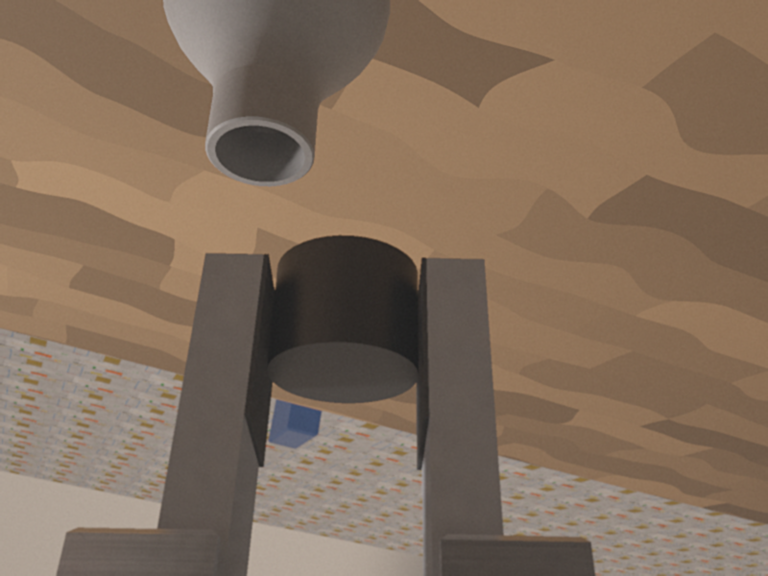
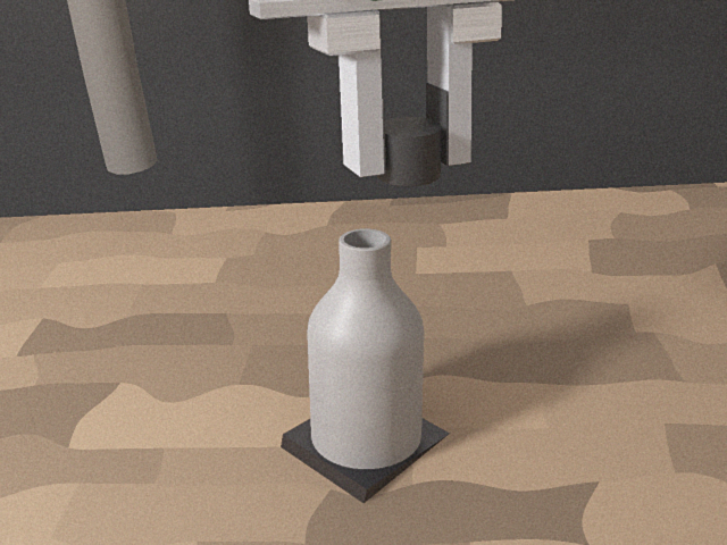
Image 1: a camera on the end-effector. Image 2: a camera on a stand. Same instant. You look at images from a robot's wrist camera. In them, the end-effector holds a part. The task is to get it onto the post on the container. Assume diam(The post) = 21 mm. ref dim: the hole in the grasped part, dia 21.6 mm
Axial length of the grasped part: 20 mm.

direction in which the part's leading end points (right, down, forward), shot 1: [0.02, -0.87, 0.50]
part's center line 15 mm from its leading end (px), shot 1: (344, 348)
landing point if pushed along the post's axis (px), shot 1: (352, 161)

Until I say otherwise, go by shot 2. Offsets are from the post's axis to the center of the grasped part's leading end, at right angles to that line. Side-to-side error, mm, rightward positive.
17 mm

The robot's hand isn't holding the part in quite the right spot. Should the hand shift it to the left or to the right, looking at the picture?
It should shift it to the left.
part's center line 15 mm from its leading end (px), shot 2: (408, 138)
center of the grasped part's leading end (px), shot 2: (408, 175)
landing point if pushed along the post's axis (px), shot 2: (407, 233)
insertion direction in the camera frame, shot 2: [0.01, 0.90, 0.44]
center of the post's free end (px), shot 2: (365, 238)
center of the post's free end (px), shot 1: (260, 155)
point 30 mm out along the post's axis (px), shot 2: (364, 168)
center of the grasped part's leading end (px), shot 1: (347, 272)
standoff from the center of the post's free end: 25 mm

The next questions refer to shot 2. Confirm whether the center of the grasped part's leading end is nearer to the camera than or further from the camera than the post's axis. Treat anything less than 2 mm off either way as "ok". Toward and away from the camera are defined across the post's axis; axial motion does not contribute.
further

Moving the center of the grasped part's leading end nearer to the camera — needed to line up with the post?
yes

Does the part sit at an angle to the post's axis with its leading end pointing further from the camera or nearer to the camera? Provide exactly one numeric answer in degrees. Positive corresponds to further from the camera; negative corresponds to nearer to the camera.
0

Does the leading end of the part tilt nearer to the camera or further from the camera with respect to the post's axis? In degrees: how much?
0°
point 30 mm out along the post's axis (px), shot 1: (244, 289)
